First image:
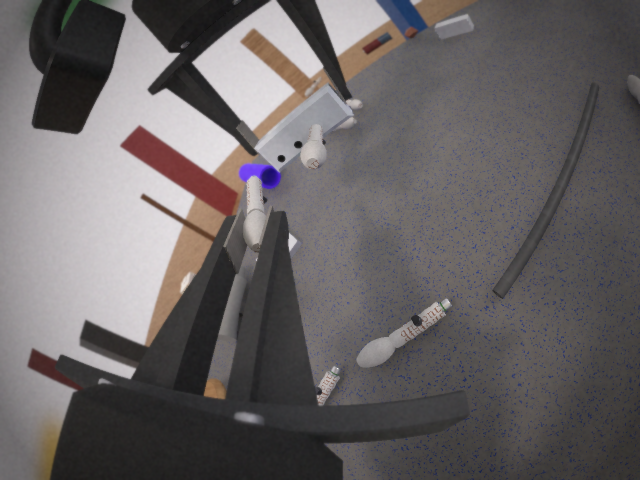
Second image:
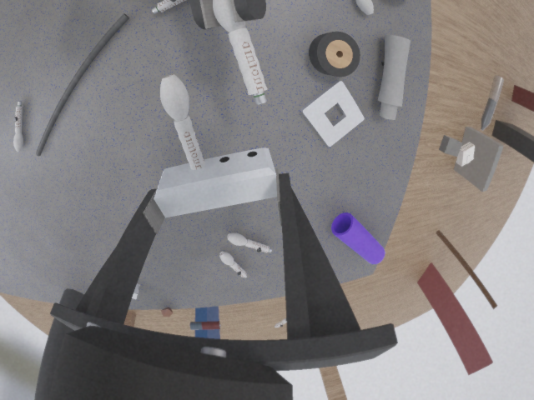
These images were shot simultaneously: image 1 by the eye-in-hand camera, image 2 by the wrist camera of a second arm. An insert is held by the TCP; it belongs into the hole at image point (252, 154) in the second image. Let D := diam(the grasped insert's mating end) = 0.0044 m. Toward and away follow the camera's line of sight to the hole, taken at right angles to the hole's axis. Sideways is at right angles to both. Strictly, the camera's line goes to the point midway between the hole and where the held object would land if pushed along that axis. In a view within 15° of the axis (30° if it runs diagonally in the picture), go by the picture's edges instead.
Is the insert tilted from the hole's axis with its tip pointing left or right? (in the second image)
Right
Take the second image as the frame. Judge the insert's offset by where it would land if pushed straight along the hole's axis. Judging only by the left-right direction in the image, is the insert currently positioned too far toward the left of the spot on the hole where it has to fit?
No
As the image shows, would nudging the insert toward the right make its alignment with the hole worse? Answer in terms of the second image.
Yes
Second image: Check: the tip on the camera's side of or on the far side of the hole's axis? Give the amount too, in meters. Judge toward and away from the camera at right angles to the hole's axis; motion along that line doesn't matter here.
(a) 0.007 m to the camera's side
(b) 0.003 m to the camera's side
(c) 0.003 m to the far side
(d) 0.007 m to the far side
a
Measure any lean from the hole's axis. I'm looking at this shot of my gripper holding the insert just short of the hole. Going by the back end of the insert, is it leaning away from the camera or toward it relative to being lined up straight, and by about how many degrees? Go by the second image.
Away from the camera, 11°
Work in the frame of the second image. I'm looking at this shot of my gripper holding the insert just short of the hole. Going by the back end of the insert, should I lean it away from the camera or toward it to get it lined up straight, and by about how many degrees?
Toward the camera, 11°
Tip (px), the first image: (253, 178)
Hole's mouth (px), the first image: (281, 158)
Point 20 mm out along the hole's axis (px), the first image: (276, 173)
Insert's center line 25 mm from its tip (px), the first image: (255, 207)
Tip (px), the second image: (261, 103)
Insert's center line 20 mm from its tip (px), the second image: (245, 55)
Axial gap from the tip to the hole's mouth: 0.028 m
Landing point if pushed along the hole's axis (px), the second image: (269, 159)
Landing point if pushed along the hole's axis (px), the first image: (264, 157)
